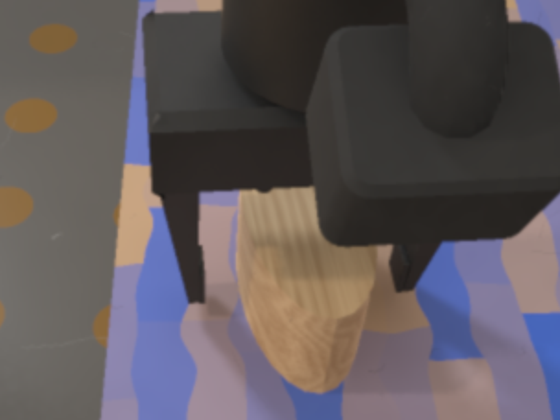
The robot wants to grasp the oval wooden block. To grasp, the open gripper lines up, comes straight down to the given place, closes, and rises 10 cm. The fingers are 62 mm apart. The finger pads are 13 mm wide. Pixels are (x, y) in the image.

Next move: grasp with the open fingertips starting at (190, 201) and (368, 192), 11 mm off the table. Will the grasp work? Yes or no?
Yes
